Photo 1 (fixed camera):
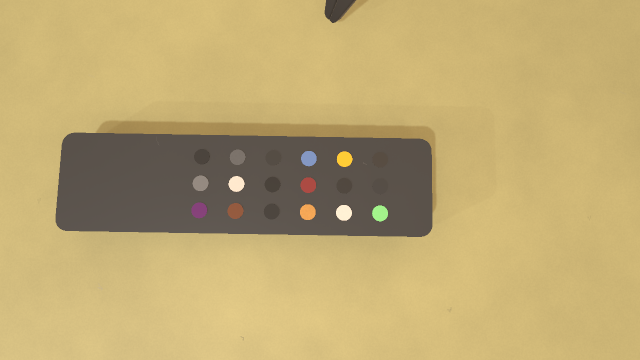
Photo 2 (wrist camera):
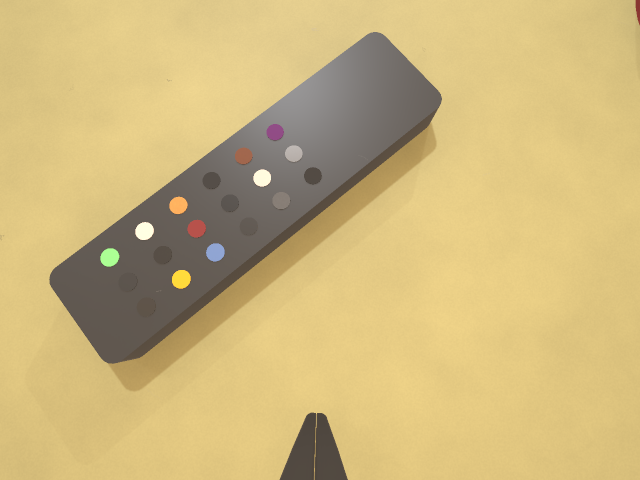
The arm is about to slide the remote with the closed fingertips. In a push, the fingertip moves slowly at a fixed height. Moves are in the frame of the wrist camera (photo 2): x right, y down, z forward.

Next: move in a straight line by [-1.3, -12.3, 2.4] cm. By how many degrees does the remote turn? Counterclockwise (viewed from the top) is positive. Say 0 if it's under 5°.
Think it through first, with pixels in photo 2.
The push goes from [316, 417] to [287, 109].
In photo 2, it goes mostly up.
The center of mass is at [257, 191].
The push's line passes right of the center of mass.
Pushing up, right of the center of mass, turns it counterclockwise.
Answer: 27
